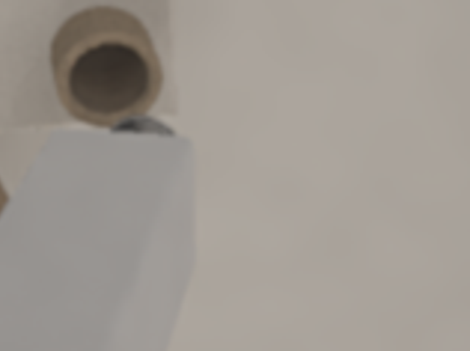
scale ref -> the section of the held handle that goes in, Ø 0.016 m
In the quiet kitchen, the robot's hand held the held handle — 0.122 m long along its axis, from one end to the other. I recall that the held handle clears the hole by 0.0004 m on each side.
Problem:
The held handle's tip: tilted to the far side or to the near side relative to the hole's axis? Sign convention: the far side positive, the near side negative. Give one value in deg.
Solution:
+13

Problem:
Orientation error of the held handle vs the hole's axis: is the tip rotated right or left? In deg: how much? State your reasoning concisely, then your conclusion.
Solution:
Tip at (144, 150)
50 mm back along its center line: (86, 277)
If it were straight, that would be at (200, 321)
The difference has a component of 95.7 px left
At about 6.59 px/mm, that's 95.7 / 6.59 = 14.5 mm
Its rear end leans asin(14.5 / 50) = 17° that way, so its tip points right
Answer: 17° right

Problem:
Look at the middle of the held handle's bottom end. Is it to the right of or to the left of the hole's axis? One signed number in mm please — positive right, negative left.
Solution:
+2.5

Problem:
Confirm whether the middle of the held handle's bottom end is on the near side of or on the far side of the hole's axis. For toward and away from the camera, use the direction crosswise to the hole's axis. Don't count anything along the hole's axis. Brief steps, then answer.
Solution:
Tip at (144, 150), hole at (109, 81)
Gap along the axis ≈ 16.4 mm
Pushed straight in, it lands at (131, 110)
Its miss has a component of 34.2 px to the far side
Scale that way ≈ 4.19 px/mm
Offset = 34.2 / 4.19 = 8.2 mm
Answer: far side
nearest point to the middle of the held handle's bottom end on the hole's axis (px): (121, 119)
